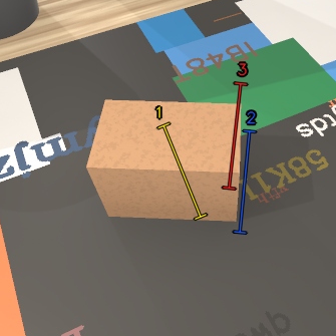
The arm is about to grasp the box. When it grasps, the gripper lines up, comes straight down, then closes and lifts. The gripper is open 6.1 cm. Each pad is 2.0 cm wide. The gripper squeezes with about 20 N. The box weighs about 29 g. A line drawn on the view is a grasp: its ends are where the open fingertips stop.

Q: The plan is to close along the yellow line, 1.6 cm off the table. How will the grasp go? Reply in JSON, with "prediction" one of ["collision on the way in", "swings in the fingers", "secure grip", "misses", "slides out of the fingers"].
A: {"prediction": "secure grip"}
